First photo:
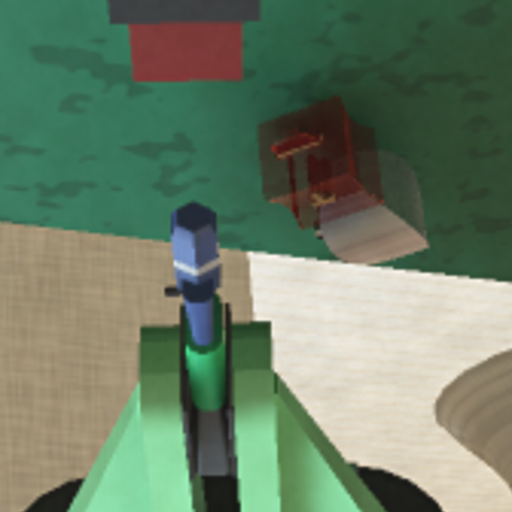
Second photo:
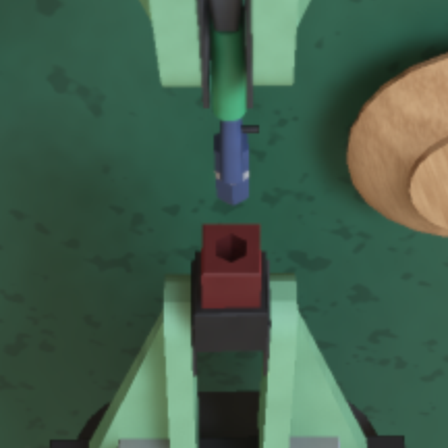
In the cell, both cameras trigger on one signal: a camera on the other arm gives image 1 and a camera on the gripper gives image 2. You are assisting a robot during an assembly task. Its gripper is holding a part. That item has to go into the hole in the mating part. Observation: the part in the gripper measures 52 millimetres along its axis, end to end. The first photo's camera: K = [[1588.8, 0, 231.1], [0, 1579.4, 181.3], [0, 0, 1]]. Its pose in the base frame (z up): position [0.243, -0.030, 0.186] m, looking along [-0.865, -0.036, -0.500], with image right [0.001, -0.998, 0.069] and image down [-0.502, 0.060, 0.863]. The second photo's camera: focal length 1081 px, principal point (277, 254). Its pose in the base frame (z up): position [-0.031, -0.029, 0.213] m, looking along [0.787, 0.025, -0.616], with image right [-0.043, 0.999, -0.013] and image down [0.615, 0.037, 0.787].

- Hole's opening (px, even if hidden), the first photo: (187, 37)
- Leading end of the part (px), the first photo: (193, 216)
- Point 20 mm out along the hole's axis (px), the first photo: (192, 153)
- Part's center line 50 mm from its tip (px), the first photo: (213, 422)
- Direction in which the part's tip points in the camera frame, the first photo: [-0.03, -0.57, -0.82]
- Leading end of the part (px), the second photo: (233, 194)
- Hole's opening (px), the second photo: (231, 248)
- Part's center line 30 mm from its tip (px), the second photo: (228, 56)
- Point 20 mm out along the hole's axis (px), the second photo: (232, 175)
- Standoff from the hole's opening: 23 mm
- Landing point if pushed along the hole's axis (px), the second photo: (232, 278)
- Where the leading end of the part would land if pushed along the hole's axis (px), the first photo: (187, 89)
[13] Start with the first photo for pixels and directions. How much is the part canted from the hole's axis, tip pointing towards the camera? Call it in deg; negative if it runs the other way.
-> -1
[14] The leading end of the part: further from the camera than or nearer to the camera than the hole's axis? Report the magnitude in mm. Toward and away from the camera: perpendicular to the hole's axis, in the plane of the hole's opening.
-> Nearer, 6 mm
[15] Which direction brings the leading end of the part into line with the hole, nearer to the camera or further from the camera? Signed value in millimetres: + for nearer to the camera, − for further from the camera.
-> -6
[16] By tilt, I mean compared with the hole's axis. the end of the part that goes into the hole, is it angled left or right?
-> left
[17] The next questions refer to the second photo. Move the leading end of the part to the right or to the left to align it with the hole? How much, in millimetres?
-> 0 mm
